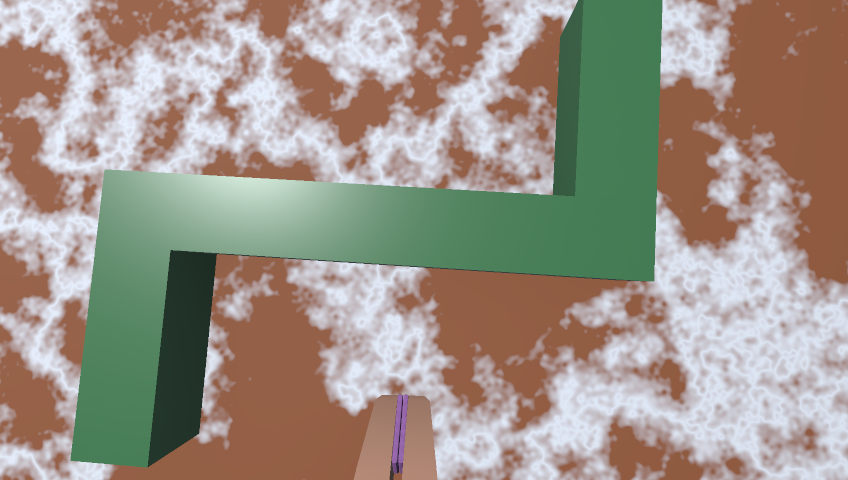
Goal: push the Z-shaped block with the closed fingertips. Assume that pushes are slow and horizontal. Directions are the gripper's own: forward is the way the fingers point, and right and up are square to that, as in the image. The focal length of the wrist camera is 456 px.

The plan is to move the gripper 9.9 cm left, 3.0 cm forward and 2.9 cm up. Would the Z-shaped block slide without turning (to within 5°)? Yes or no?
No

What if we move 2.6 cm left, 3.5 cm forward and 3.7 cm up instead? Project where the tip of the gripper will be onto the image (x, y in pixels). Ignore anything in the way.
(310, 208)
